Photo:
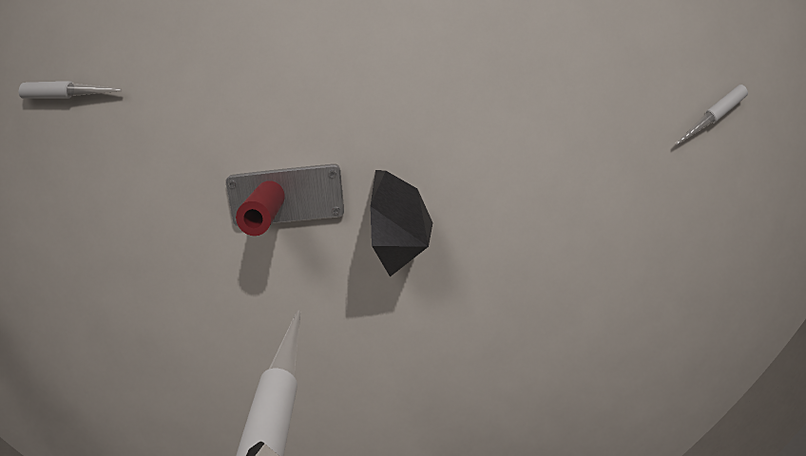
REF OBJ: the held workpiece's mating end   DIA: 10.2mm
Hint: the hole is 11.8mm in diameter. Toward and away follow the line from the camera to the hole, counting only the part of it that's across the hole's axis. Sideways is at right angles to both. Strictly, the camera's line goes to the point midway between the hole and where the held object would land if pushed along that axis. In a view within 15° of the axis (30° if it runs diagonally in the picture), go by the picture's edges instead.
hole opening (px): (253, 218)
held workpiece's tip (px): (298, 312)
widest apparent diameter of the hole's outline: 20 px
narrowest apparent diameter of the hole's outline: 18 px
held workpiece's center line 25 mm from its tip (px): (290, 342)
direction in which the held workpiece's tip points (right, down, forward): [-0.09, -0.32, 0.94]
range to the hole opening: 25.6 cm
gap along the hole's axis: 71 mm
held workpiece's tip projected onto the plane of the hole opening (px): (312, 251)
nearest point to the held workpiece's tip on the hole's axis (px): (217, 269)
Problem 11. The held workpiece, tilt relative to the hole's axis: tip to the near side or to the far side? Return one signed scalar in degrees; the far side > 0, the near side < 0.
0
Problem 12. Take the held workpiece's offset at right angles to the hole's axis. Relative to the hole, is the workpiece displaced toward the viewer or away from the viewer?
Away from the viewer
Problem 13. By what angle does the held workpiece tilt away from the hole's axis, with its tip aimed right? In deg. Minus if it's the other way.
+2
